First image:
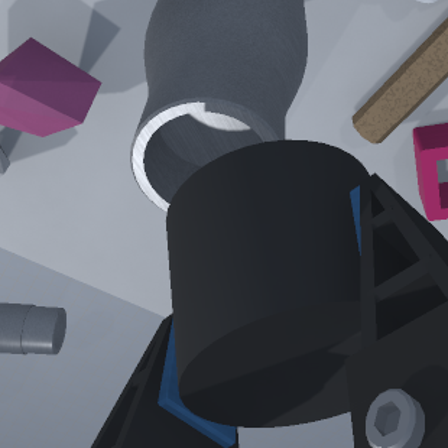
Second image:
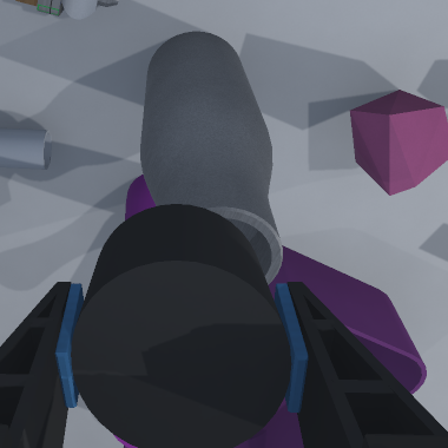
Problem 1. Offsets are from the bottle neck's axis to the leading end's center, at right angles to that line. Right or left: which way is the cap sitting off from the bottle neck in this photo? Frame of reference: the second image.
left
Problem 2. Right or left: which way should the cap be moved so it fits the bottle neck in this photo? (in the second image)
right
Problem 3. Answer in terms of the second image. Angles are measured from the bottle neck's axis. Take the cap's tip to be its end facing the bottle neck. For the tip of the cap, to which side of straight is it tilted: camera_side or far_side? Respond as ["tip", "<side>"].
["tip", "far_side"]
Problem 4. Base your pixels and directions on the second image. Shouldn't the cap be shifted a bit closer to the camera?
No
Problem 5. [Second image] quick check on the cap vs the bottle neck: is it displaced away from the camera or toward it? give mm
toward the camera, 8.2 mm
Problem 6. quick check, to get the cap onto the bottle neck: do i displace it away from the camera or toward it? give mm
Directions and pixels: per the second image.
away from the camera, 8.2 mm
